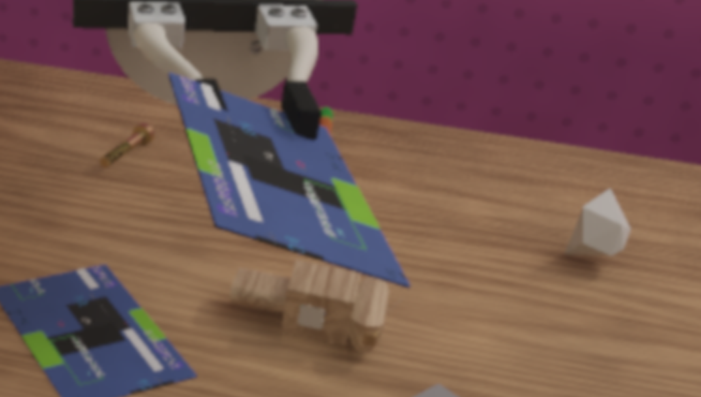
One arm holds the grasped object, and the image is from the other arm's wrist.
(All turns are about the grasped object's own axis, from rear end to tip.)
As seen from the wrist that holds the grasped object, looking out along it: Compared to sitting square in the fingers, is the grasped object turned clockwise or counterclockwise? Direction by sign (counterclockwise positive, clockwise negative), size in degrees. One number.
+19.3
